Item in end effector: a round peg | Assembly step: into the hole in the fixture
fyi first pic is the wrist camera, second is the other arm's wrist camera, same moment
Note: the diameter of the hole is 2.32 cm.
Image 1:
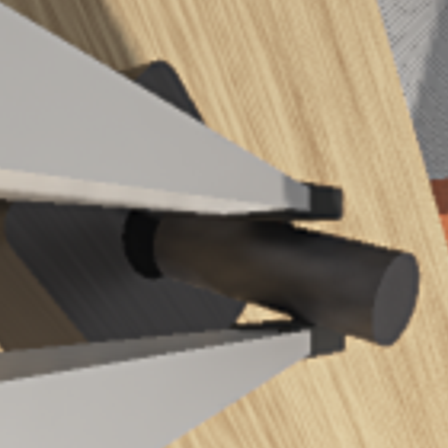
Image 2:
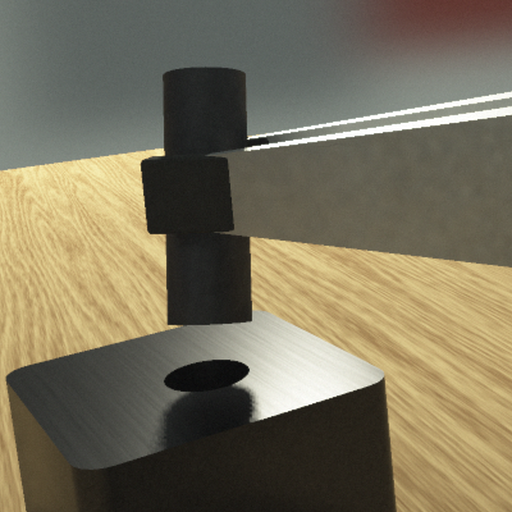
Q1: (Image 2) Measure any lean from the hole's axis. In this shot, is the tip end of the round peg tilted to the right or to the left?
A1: It's tilted to the left.
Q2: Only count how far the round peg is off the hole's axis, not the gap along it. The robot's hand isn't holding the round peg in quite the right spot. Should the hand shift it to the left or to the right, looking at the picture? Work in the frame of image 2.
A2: It should shift it to the left.
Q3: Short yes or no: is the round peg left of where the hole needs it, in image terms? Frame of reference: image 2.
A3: No
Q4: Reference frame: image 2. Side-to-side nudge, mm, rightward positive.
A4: -2.5 mm
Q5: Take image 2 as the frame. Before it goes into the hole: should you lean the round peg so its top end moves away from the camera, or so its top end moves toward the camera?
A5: toward
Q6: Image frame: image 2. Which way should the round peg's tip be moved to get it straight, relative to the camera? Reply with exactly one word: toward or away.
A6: away
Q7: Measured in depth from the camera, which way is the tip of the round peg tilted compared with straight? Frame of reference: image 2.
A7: Toward the camera
